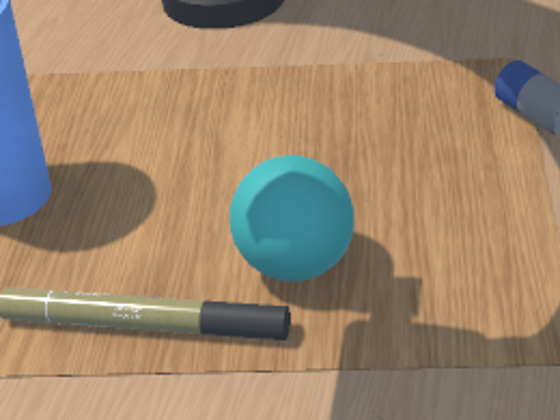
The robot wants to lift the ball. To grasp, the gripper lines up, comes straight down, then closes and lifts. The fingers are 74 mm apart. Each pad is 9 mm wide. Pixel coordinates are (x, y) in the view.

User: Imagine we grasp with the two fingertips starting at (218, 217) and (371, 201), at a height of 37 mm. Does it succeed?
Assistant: Yes
